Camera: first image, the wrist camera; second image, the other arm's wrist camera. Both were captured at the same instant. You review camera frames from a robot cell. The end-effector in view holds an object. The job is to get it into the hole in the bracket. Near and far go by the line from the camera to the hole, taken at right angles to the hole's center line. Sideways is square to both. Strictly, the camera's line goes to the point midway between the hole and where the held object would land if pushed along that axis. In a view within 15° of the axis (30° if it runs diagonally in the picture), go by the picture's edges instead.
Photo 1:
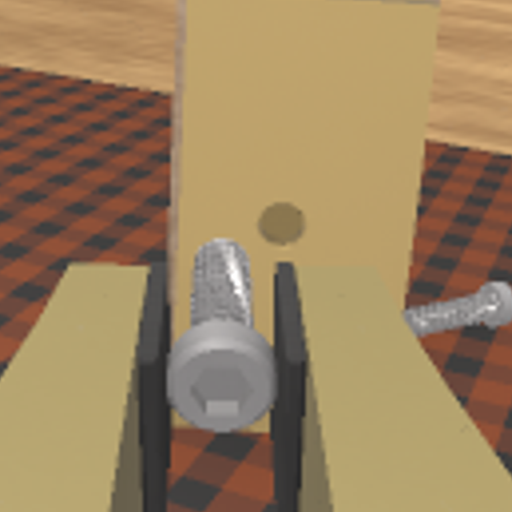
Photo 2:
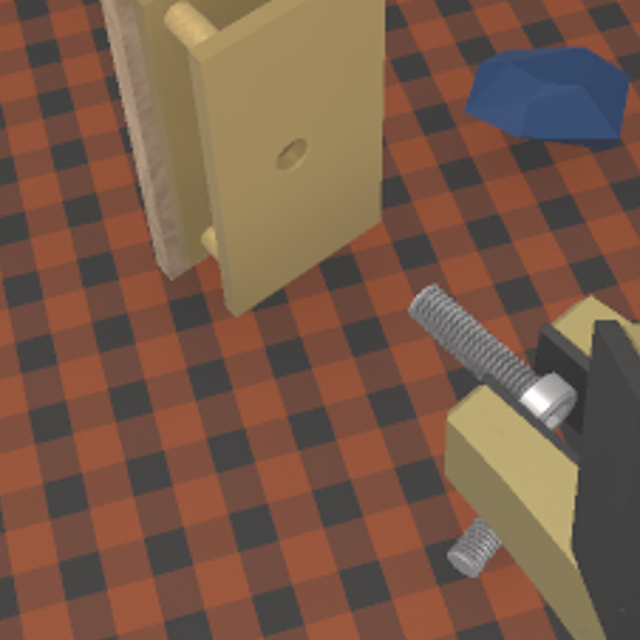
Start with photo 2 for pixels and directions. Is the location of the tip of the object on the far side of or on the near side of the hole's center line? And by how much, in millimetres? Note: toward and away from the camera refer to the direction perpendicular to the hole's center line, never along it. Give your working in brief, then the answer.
Photo 2: tip at (422, 299), hole at (293, 155)
Photo 1: tip at (221, 263), hole at (281, 225)
Let g be the gap along the axis, d the offset away from photo 2's camera, and s the offset downward in photo 2
s ≈ 1.5 mm
In photo 2 it looks 27.3 mm out along the axis: 0.86 g + 0.5 d = 27.3
In photo 1 it looks 3.9 mm out along the axis: 0.39 g + 0.86 d + 0.31 s = 3.9
Solving: g = 40.0 mm, d = -14.1 mm
=> 14.1 mm to the near side
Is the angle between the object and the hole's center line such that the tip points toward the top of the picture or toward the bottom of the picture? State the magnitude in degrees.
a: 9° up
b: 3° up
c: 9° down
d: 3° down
d
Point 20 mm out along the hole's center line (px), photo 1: (281, 287)
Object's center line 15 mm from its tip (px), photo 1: (221, 333)
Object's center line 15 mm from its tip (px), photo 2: (500, 370)
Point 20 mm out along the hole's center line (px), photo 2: (371, 233)
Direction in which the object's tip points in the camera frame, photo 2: [-0.63, -0.60, 0.50]
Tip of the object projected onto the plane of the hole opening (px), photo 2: (254, 130)
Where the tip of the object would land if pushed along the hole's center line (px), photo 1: (237, 141)
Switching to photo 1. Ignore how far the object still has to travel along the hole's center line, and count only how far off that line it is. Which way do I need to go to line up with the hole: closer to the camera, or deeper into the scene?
Deeper into the scene.
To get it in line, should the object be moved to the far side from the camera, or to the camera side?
To the far side from the camera, 12.4 mm.
